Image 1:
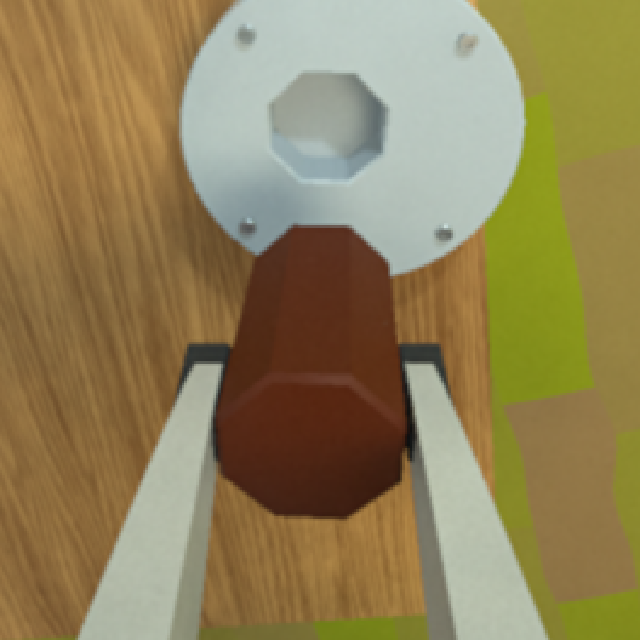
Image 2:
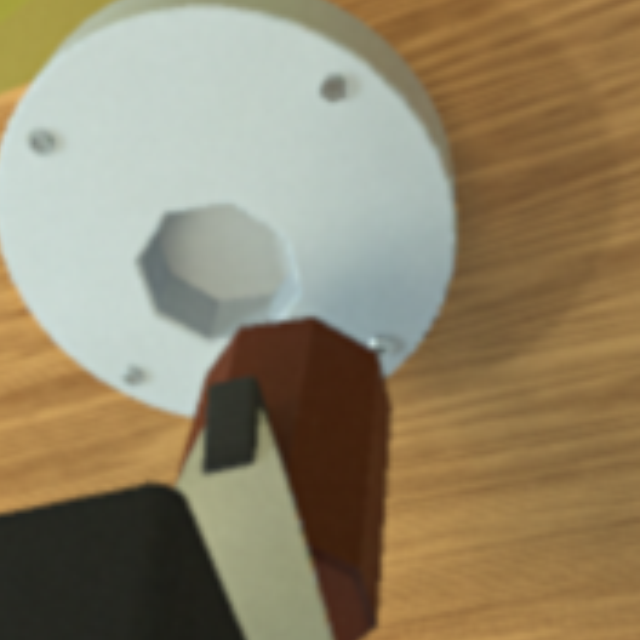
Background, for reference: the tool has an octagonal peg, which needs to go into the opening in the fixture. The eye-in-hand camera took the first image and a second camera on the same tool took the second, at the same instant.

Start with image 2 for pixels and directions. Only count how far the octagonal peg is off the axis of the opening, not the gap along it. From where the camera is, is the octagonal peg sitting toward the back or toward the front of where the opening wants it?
front

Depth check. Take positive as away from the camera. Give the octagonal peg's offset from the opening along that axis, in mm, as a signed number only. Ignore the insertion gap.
-9

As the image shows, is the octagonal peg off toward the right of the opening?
Yes

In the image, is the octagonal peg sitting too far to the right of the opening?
Yes
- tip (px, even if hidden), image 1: x=321, y=281
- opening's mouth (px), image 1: x=327, y=129
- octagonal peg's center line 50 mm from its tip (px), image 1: x=311, y=433
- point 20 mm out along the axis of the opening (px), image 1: x=327, y=157
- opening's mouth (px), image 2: x=218, y=277
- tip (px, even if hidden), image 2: x=299, y=387
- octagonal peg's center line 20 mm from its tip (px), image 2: x=287, y=457
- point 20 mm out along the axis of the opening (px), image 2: x=205, y=325
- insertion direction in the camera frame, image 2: [0.12, -0.66, 0.74]
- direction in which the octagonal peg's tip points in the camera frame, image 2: [0.14, -0.69, 0.71]
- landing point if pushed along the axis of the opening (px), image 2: x=316, y=265
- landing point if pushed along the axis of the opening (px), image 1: x=322, y=197

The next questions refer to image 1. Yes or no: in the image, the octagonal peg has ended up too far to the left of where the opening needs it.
Yes

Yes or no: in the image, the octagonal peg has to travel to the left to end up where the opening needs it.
No
